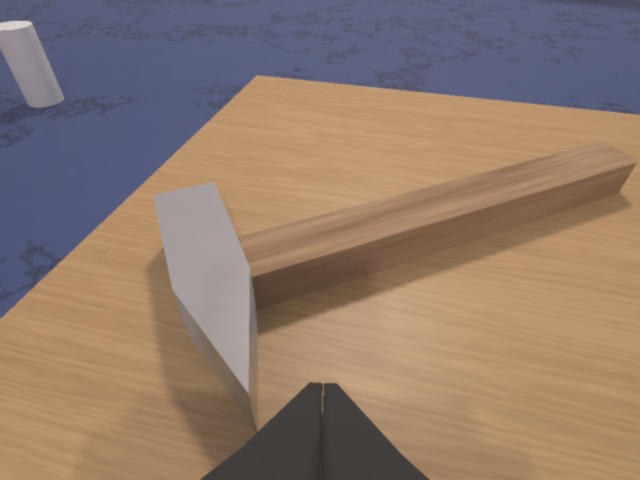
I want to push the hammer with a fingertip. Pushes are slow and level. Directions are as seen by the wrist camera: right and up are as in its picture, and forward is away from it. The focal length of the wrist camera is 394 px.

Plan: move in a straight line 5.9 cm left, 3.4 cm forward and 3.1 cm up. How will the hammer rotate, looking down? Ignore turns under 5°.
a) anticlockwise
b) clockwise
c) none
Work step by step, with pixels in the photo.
The push goes from [322, 399] to [175, 285].
In the photo, it goes mostly left.
The center of mass is at [245, 262]. Projected to the push's height, it's at [247, 277].
The push's line passes below the center of mass.
Pushing left, below the center of mass, turns it clockwise.
Answer: b

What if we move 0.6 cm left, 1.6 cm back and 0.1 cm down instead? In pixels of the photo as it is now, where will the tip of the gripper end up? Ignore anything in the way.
[302, 428]
